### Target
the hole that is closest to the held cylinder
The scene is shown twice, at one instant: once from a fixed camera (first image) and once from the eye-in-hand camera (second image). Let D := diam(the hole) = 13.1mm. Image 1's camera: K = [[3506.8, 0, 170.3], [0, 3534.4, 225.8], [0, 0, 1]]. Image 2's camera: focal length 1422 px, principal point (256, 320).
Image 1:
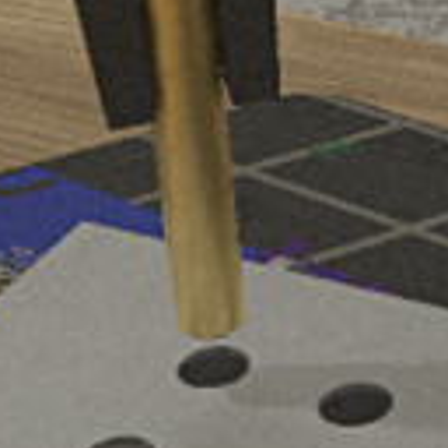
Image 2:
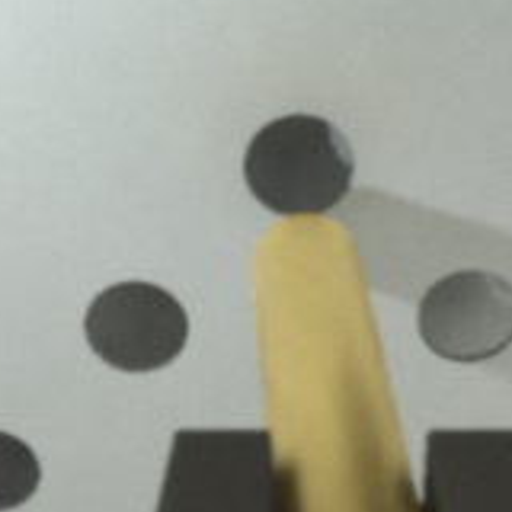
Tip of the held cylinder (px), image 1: (211, 325)
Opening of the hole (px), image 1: (213, 367)
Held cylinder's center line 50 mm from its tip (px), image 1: (183, 69)
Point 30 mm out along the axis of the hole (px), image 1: (190, 221)
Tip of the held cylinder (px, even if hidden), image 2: (303, 258)
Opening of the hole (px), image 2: (299, 166)
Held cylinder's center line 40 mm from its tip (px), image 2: (336, 458)
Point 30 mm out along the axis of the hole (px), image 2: (307, 281)
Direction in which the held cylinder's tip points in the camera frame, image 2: [-0.04, -0.47, 0.88]
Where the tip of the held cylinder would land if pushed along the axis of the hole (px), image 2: (300, 213)
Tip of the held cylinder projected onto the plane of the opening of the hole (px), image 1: (220, 385)

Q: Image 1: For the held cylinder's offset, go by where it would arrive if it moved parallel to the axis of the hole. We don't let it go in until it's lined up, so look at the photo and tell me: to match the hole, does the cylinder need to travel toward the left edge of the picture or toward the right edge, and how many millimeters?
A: Toward the left edge, 1 mm

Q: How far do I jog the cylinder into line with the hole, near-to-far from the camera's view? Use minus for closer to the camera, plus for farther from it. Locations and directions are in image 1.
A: +6 mm

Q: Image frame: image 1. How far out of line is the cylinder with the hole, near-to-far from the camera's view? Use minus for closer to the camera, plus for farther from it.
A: -6 mm

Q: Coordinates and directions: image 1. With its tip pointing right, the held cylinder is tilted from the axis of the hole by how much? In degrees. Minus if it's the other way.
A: -2

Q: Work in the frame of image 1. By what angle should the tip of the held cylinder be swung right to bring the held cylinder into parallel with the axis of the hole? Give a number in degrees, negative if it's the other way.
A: 2

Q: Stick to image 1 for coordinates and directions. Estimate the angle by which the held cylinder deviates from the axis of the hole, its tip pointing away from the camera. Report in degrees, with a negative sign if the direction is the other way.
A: 0

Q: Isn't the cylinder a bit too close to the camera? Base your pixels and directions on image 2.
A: No

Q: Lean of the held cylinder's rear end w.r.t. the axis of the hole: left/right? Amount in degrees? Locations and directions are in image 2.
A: Right, 2 degrees

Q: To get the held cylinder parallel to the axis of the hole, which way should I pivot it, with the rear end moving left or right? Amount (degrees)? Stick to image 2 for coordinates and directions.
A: Left, 2 degrees
